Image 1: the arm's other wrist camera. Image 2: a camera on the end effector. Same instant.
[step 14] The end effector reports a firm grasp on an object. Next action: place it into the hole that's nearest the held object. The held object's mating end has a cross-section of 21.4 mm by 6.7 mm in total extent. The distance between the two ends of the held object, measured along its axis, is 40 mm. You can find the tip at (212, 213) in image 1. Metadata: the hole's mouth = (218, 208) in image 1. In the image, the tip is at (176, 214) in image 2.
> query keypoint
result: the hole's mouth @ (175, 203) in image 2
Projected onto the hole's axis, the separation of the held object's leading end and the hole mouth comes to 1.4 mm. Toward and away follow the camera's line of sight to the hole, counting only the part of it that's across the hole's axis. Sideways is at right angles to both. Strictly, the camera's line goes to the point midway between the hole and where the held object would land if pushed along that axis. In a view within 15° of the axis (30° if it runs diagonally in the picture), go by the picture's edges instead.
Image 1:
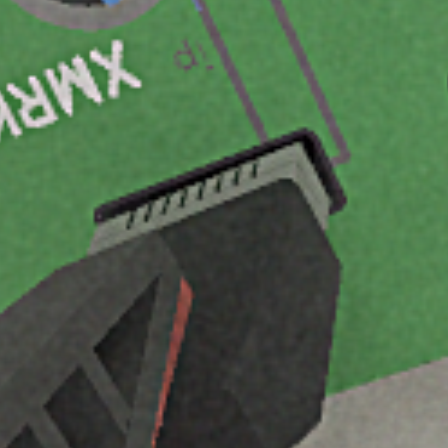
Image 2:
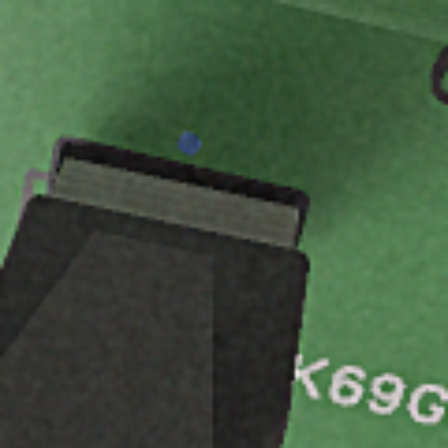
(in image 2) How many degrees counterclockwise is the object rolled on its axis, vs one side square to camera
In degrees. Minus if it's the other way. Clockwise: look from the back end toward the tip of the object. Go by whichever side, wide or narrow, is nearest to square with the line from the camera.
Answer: 3
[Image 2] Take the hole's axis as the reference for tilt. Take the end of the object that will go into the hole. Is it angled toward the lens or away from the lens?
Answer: Away from the lens
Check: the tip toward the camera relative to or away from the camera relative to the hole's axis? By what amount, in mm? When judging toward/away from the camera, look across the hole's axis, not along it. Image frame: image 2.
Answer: away, 0.2 mm
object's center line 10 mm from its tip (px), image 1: (198, 267)
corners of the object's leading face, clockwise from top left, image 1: (95, 224), (299, 140), (331, 202), (130, 282)
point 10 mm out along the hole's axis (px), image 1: (199, 255)
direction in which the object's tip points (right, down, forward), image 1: [0.09, -0.57, 0.82]
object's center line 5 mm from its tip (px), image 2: (169, 241)
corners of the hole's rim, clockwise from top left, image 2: (61, 140), (304, 197), (286, 264), (49, 209)
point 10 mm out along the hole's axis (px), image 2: (161, 265)
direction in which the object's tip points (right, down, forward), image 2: [0.09, -0.57, 0.82]
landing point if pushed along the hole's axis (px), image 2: (178, 206)
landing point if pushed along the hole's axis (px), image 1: (215, 207)
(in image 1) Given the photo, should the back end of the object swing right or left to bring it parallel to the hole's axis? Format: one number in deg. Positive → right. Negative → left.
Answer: -3
